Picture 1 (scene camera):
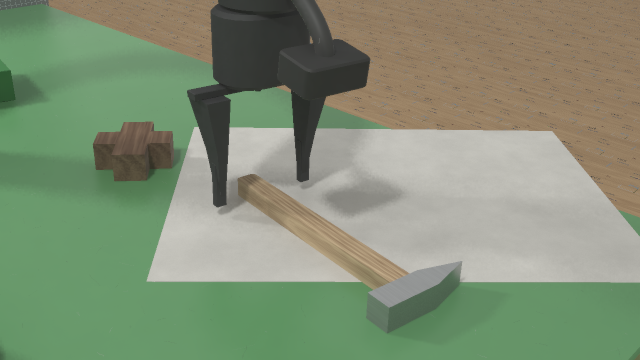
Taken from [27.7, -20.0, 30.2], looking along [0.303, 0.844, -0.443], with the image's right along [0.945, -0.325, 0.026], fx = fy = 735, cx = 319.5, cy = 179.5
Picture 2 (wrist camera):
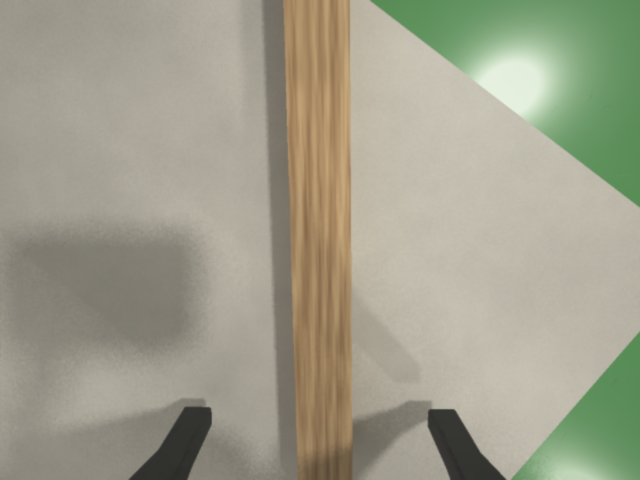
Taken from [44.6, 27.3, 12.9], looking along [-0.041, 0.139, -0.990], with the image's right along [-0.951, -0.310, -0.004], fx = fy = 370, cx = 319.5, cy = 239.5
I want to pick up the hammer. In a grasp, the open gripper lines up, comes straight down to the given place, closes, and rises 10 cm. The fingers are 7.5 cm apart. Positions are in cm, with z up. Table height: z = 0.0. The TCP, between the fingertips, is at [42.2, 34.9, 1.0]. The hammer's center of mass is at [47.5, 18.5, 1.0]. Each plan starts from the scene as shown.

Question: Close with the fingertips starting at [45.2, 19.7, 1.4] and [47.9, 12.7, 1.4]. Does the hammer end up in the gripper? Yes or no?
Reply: Yes

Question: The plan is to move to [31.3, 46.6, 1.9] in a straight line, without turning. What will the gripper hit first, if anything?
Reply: The cross-shaped wooden block

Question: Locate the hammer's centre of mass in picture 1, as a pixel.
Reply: [396, 285]

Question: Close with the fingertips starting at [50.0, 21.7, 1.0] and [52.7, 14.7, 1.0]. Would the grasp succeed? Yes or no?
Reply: Yes

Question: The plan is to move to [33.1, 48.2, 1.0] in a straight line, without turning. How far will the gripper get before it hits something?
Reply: About 9.3 cm

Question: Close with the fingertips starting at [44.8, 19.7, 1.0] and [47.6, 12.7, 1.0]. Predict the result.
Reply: It's held firmly, and lifts cleanly.

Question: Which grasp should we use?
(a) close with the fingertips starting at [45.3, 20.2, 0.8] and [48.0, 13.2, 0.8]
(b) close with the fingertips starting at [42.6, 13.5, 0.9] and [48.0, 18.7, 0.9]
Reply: (a)

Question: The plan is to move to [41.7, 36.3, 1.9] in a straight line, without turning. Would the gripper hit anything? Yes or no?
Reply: No

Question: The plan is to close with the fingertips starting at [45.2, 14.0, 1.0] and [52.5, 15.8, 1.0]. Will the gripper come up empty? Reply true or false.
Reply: true

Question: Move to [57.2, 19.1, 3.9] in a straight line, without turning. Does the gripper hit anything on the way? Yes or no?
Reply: No

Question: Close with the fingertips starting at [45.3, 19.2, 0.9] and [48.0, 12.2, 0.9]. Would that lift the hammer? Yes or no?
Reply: Yes

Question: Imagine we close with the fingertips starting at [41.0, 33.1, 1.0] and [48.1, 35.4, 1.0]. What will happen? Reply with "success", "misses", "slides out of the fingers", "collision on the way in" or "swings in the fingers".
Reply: swings in the fingers

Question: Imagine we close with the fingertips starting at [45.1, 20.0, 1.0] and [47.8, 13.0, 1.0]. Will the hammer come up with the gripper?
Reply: Yes.
